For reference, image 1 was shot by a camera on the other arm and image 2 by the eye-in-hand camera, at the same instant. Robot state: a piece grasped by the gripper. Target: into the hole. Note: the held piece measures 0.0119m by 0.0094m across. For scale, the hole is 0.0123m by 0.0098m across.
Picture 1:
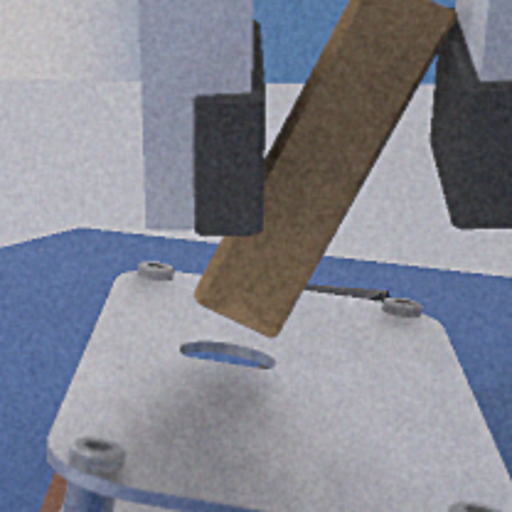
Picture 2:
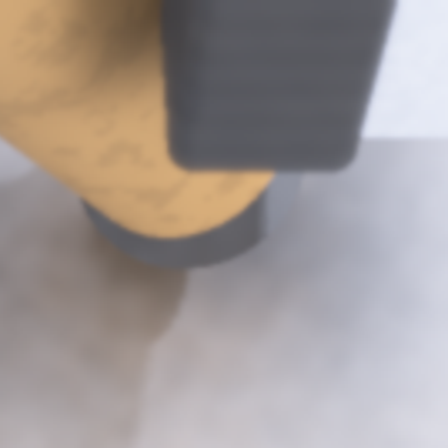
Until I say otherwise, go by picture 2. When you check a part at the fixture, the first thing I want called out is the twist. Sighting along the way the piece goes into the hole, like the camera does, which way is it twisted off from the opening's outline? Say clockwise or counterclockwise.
counterclockwise
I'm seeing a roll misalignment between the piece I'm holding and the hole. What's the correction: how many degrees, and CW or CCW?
2° CW
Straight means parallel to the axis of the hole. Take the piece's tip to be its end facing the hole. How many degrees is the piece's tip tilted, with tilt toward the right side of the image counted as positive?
18°
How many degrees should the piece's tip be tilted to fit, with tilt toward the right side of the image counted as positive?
-18°
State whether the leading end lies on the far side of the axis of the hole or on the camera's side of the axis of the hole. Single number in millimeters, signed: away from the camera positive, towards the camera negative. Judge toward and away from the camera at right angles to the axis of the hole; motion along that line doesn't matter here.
-0.2
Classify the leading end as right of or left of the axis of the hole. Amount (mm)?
0.0 mm
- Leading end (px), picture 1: (234, 315)
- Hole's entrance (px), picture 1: (227, 355)
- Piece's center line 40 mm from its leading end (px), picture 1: (397, 19)
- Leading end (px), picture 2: (185, 123)
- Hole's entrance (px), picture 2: (189, 155)
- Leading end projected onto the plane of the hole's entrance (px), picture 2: (190, 159)
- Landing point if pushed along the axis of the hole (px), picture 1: (227, 355)
